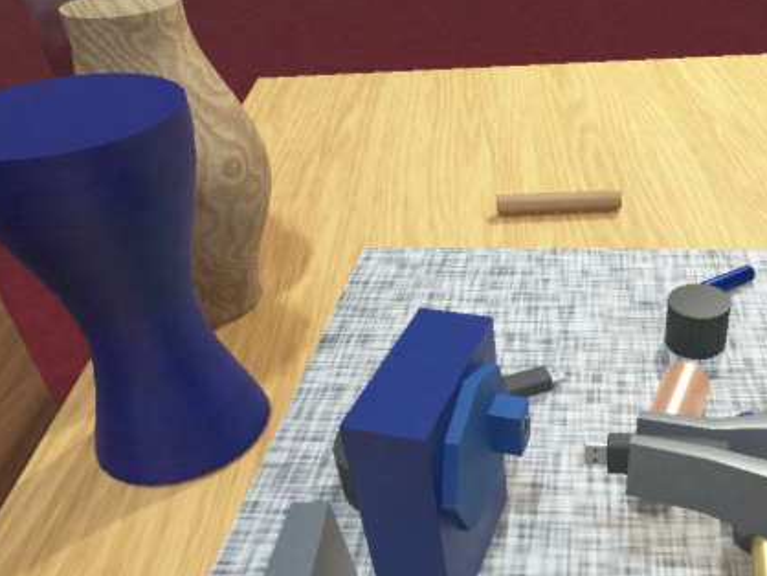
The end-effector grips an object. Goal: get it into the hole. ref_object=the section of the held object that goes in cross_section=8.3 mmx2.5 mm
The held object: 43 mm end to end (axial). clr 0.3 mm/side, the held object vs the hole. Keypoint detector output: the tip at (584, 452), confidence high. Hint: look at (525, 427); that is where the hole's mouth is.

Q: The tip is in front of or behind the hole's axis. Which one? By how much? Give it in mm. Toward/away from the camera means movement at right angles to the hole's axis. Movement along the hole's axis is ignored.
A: Unclear from this view: probably between 13 mm in front and 2 mm in front. I'd look again from closer, or from another side.

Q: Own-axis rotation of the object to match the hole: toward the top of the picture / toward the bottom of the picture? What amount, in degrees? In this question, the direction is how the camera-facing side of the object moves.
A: Hard to tell from this view: somewhere between 4° down and 36° down. I'd look again from closer, or from another side.

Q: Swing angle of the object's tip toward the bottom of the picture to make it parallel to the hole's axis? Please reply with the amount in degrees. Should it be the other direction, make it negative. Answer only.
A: -7

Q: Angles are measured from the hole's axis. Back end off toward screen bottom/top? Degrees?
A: Toward screen top, 7°

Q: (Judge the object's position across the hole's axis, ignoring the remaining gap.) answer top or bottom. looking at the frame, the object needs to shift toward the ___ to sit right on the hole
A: top

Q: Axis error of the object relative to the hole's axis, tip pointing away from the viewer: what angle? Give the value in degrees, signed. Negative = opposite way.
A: -4

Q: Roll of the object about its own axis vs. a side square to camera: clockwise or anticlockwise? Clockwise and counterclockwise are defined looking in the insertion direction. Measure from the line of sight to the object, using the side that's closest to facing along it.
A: Anticlockwise
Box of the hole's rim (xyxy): [524, 416, 527, 439]
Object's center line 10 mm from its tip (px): (617, 453)
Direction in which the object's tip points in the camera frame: [-0.99, -0.02, 0.10]
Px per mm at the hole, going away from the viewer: 0.7
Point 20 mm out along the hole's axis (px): (587, 437)
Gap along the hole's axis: 21 mm
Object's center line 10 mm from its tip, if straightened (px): (617, 457)
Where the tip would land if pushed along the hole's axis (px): (518, 442)
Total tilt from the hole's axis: 8°
